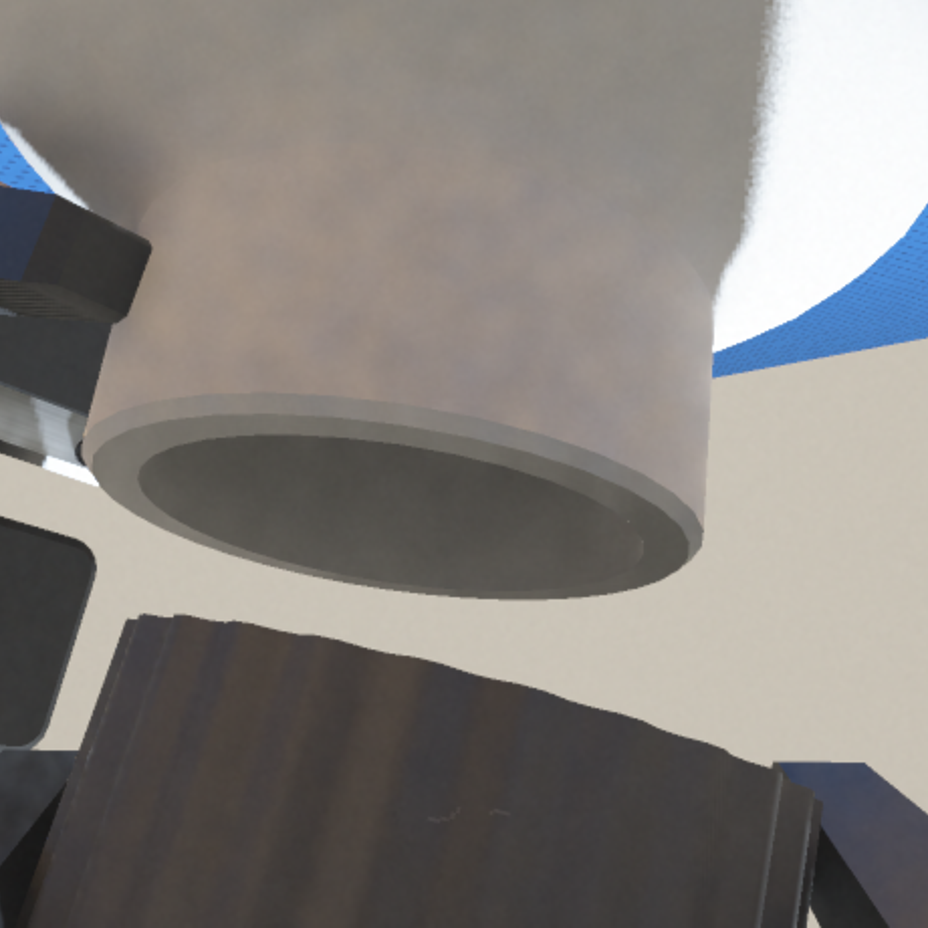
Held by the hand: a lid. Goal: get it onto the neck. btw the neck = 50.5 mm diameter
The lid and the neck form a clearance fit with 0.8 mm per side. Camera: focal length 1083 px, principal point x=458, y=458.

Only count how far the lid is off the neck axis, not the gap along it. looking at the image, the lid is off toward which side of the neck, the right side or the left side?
the right side
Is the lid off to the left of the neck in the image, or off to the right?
It's off to the right.
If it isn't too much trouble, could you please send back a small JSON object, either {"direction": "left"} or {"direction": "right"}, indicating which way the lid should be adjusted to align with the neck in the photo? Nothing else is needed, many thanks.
{"direction": "left"}
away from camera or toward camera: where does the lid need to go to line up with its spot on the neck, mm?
toward camera, 5.8 mm
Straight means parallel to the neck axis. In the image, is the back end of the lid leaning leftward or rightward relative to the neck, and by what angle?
Leftward, 7°
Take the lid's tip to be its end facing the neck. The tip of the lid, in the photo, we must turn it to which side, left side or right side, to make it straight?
left
